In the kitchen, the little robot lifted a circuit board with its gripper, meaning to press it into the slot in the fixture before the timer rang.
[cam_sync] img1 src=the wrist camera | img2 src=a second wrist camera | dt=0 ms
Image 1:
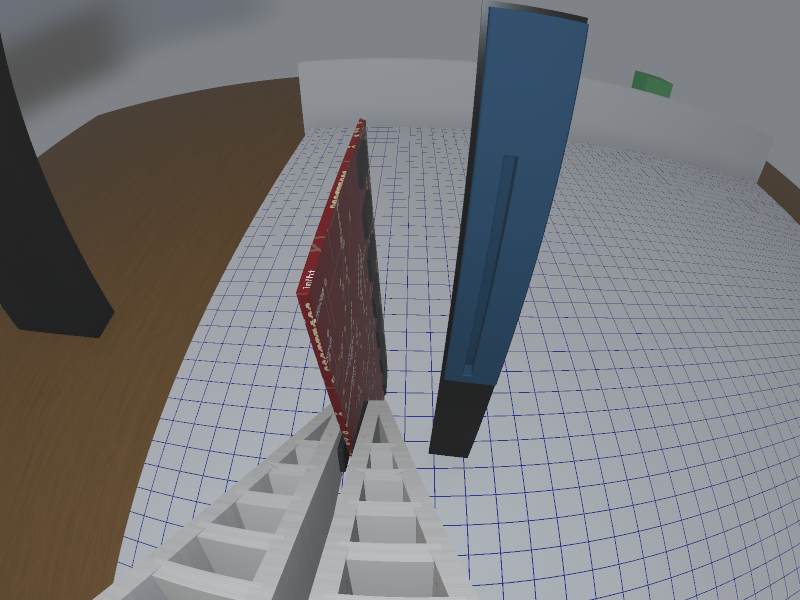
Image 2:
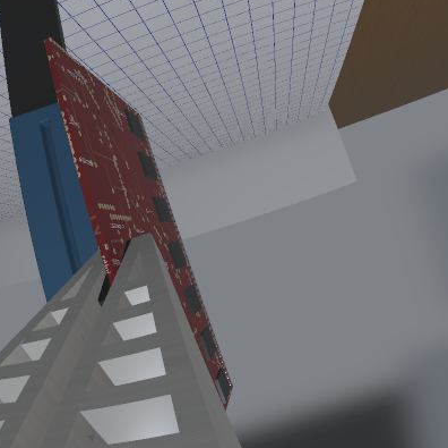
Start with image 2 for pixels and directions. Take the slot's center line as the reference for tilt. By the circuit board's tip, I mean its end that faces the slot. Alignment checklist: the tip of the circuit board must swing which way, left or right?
left
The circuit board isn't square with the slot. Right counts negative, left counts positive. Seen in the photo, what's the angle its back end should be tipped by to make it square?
-7.4°
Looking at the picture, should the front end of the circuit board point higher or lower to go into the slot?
lower
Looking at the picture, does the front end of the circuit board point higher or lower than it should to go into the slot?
higher
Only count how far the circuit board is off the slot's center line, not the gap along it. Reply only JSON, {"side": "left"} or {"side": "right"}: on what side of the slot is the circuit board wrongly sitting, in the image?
{"side": "right"}
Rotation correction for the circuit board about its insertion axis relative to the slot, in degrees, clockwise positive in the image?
+2.4
